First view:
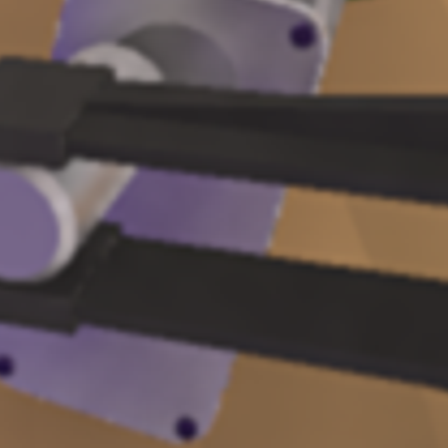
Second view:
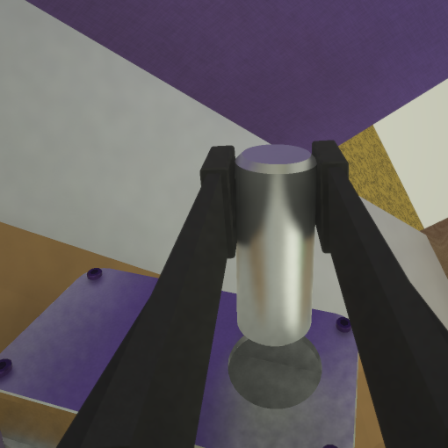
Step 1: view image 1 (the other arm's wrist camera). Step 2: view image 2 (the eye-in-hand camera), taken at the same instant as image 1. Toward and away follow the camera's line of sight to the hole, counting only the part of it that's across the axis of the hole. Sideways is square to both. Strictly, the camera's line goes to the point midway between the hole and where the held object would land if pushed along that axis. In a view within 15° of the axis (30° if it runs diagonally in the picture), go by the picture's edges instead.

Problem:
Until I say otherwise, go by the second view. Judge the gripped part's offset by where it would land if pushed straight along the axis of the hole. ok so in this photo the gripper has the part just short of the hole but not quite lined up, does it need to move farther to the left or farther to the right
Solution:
farther to the right

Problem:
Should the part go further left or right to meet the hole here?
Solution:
right

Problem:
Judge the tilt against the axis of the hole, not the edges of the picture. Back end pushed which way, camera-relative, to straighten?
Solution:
Toward the camera.

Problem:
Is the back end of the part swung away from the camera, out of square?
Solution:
Yes

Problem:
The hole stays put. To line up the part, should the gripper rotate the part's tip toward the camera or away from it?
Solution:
Rotate the tip 6° away from the camera.

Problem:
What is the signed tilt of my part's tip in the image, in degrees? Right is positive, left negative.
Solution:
2°

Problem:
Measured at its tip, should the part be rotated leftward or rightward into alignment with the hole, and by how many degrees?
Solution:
Leftward, 2°

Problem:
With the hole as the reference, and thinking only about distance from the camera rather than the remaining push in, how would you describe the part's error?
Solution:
Further from the camera than the target

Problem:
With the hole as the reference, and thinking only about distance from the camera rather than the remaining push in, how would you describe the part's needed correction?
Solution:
Closer to the camera
